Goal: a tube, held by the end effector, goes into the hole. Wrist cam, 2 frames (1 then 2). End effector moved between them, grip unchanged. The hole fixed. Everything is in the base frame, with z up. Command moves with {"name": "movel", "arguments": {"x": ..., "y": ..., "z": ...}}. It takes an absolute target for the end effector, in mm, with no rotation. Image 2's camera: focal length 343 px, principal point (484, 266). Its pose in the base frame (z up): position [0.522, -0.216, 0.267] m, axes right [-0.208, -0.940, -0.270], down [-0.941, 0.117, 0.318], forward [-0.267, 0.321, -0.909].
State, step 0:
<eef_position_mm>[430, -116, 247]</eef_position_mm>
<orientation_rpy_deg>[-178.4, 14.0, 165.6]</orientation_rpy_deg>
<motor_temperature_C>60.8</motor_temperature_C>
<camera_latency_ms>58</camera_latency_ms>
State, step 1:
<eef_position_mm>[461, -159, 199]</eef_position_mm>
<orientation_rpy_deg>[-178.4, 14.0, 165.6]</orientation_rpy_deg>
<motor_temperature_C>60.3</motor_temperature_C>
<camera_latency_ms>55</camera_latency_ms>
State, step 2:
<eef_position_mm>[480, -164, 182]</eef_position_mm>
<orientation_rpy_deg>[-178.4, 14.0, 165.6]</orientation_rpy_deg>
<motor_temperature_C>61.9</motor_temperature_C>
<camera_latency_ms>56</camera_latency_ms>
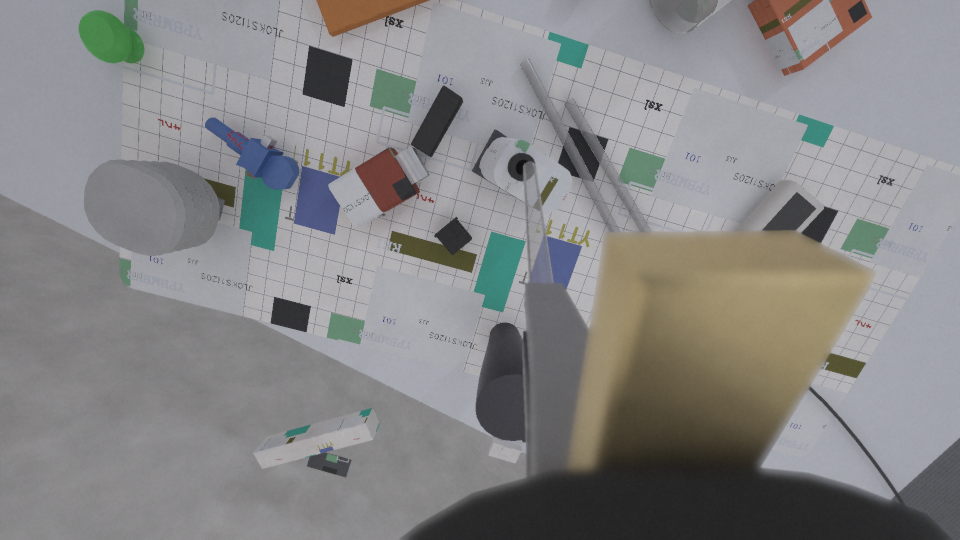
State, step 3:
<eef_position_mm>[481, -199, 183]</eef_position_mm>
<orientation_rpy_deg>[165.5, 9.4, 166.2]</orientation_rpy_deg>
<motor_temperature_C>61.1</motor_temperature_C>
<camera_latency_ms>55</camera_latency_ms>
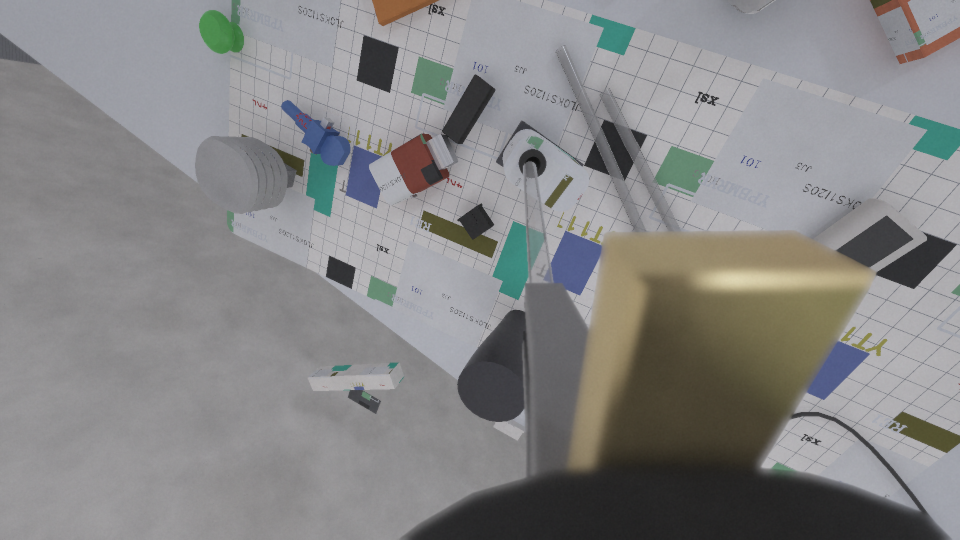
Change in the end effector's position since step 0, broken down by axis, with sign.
[51, -83, -64]
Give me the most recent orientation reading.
[165.5, 9.4, 166.2]
